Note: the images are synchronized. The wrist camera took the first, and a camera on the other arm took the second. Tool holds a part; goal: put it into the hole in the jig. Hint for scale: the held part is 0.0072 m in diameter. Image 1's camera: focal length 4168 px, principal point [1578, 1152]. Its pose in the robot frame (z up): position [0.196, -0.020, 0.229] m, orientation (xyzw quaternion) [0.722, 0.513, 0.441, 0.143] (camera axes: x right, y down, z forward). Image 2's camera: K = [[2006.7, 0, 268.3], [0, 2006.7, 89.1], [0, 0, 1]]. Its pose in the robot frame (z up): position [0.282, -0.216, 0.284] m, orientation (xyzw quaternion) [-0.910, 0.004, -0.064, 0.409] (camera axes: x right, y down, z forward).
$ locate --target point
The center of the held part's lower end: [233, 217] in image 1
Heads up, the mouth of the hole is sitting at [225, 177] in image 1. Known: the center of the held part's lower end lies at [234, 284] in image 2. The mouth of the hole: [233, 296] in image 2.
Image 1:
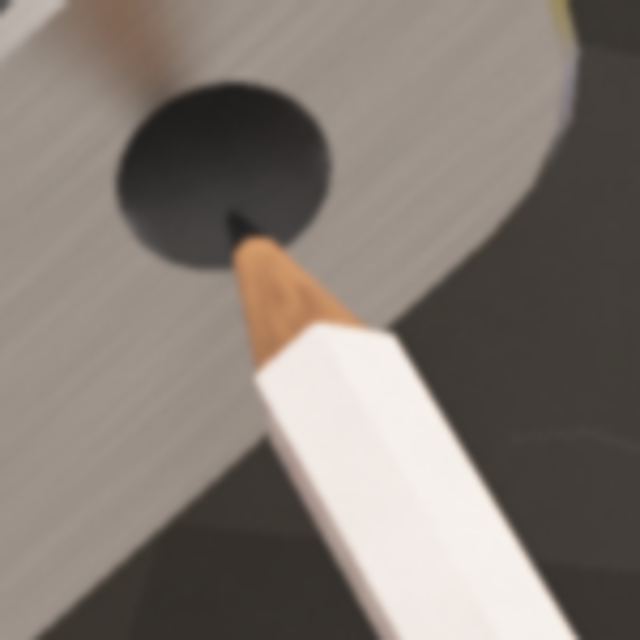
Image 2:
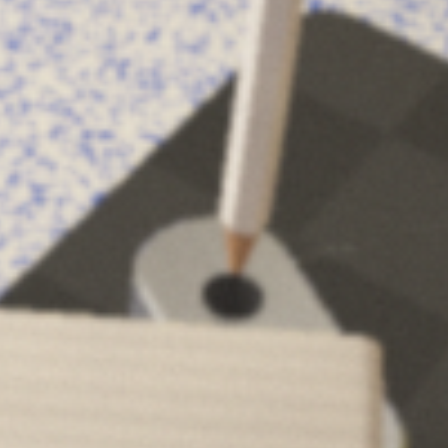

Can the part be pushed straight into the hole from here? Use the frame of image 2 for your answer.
Yes. It's lined up and straight, so guide it straight in.
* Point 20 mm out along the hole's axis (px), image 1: [364, 417]
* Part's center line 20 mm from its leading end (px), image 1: [374, 461]
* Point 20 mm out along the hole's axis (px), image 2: [246, 204]
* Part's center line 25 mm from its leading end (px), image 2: [252, 166]
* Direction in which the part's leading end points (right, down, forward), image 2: [-0.11, 0.75, 0.66]
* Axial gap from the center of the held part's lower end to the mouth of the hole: 3.3 mm
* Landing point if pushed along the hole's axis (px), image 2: [232, 299]
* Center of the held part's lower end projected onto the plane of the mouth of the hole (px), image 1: [211, 179]
